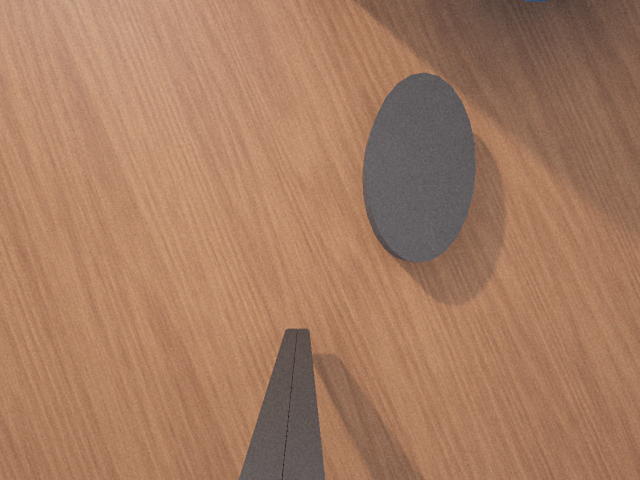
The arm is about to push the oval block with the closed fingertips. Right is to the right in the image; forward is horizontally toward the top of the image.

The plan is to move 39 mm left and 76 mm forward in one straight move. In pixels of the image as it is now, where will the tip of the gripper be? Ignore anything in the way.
(205, 146)

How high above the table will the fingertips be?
8 mm

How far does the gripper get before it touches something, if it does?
All the way
